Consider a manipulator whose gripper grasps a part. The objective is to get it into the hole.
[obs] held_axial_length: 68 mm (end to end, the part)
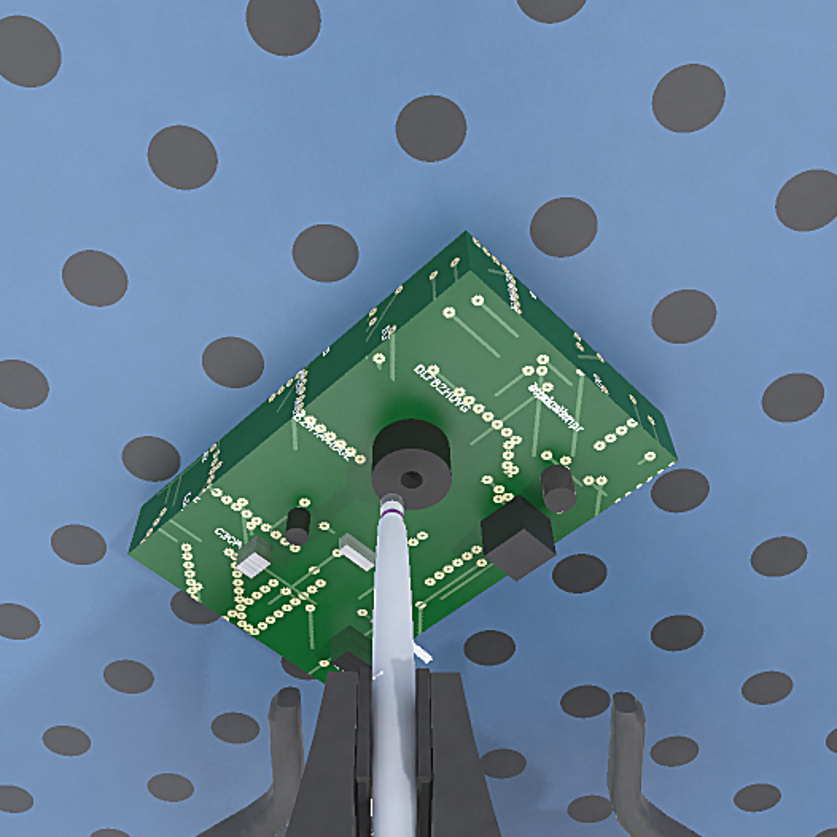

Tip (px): (392, 502)
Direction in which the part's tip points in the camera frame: [0.00, -0.41, 0.91]
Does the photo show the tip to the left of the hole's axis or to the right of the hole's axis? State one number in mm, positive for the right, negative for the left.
-3.2
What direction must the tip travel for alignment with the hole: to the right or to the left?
Right
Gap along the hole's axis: 6.0 mm
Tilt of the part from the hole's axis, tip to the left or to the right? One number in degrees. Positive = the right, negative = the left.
-1
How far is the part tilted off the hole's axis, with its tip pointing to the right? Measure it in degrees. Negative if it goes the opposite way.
-1
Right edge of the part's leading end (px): (403, 501)
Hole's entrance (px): (411, 480)
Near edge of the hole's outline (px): (411, 471)
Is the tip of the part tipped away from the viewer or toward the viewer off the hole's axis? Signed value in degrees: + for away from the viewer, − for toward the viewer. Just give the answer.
8
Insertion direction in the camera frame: [0.01, -0.54, 0.84]
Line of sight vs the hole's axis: 40 degrees
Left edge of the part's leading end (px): (381, 502)
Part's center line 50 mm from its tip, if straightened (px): (390, 776)
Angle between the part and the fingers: 8 degrees
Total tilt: 8 degrees
